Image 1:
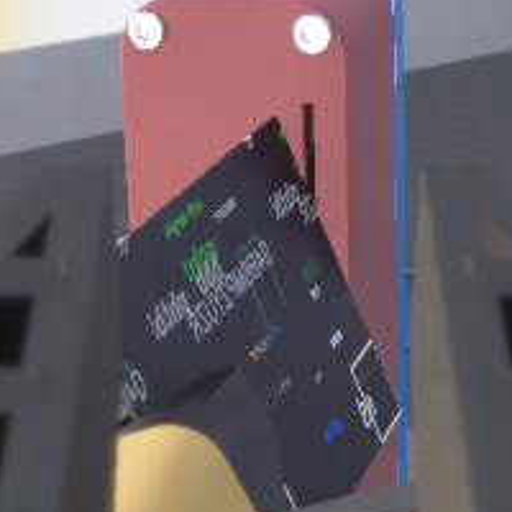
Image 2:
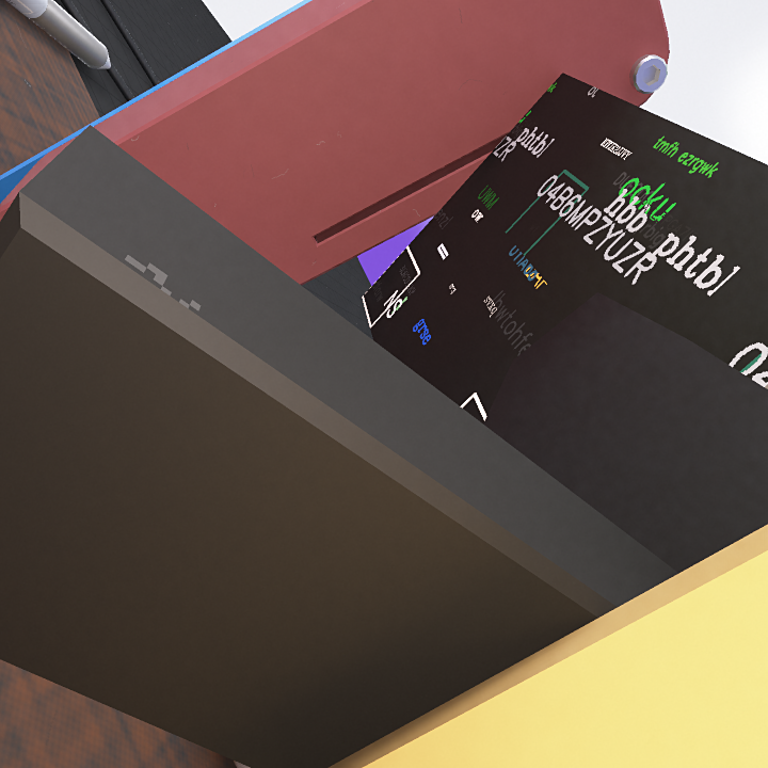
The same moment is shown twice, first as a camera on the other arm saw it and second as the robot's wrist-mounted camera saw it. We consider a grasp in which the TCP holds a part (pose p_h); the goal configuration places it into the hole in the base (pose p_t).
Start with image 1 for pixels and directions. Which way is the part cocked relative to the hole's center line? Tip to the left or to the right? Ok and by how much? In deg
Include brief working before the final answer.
Tip at [337, 266]
50 mm back along its center line: [248, 374]
If it were straight, that would be at [256, 375]
The difference has a component of 8.6 px to the left
At about 6.89 px/mm, that's 8.6 / 6.89 = 1.2 mm
Its rear end leans asin(1.2 / 50) = 1° that way, so its tip points to the right
=> 1° right

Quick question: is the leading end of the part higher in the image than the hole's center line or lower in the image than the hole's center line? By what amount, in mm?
0.4 mm higher

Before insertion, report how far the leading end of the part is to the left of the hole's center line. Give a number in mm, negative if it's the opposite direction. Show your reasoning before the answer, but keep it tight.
Tip at [337, 266], hole at [312, 265]
Gap along the axis ≈ 0.4 mm
Pushed straight in, it lands at [338, 265]
Its miss has a component of 26.5 px to the right
Scale that way ≈ 5.9 px/mm
Offset = 26.5 / 5.9 = 4.5 mm
=> -4.5

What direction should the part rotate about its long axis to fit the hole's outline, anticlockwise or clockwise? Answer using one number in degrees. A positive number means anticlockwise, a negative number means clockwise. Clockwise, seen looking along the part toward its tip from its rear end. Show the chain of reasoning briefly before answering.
Across its tip, its midline runs from [277, 123] to [396, 404]
Matched to the hole, that would run from [334, 114] to [340, 409]
So it's rolled about 22° anticlockwise
=> -22

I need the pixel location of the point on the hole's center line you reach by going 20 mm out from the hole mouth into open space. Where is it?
[281, 304]

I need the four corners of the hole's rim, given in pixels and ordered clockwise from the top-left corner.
[303, 109], [312, 109], [320, 413], [311, 412]

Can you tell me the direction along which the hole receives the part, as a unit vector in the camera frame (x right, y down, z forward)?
[0.26, -0.31, 0.91]

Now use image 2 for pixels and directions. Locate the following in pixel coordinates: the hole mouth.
[446, 171]

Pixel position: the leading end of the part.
[457, 192]

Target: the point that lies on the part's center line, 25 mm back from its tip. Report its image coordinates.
[492, 238]

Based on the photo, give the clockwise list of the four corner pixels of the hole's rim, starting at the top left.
[317, 235], [578, 96], [581, 104], [321, 242]

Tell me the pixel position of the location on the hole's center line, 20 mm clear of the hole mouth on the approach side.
[473, 207]

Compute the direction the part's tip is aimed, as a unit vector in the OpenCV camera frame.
[-0.13, -0.51, 0.85]

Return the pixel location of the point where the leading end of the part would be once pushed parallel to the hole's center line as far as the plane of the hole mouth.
[457, 192]

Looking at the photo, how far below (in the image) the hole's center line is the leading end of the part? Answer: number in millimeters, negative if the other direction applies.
3.9
